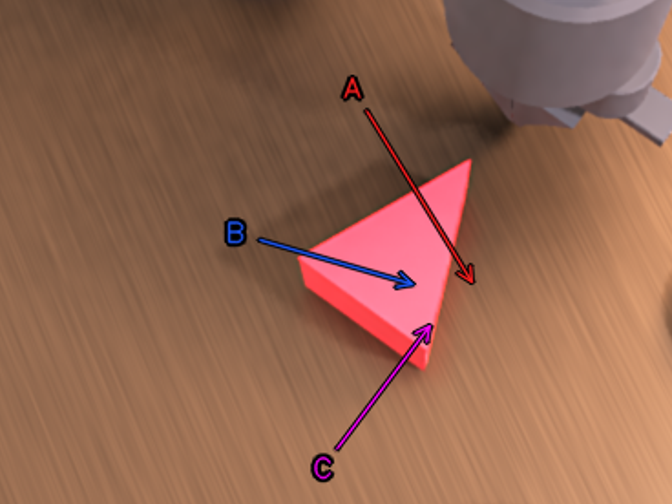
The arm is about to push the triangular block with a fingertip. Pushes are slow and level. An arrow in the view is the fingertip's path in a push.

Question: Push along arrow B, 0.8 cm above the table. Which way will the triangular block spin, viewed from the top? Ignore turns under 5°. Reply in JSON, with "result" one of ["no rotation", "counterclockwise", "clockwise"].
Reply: {"result": "counterclockwise"}
